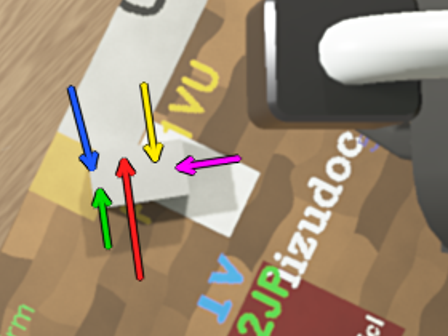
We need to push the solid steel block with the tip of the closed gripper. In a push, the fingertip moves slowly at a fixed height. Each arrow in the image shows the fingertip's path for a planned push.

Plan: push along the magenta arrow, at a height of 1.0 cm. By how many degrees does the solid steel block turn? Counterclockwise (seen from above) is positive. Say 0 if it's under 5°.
0
